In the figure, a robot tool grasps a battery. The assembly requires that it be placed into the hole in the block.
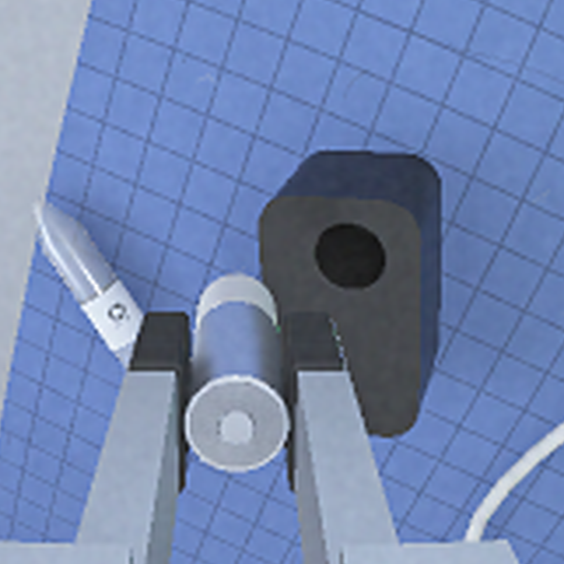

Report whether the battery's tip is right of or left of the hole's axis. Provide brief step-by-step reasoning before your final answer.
Tip at [236, 311], hole at [349, 258]
Gap along the axis ≈ 34.5 mm
Pushed straight in, it lands at [279, 253]
Its miss has a component of 70.9 px left
Scale that way ≈ 3.69 px/mm
Offset = 70.9 / 3.69 = 19.2 mm
Final answer: Left

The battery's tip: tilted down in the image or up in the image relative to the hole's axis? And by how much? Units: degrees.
Down, 11°

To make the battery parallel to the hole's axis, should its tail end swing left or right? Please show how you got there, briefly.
Tip at [236, 311]
50 mm back along its center line: [236, 392]
If it were straight, that would be at [152, 427]
The difference has a component of 80.2 px right
At about 4.99 px/mm, that's 80.2 / 4.99 = 16.1 mm
Its tail end leans asin(16.1 / 50) = 19° that way, so its tip points left
Final answer: Left
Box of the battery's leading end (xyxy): [198, 274, 275, 347]
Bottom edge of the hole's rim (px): [347, 290]
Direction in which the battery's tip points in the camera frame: [0.00, -0.30, 0.95]
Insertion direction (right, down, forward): [0.33, -0.45, 0.83]
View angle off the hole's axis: 28°
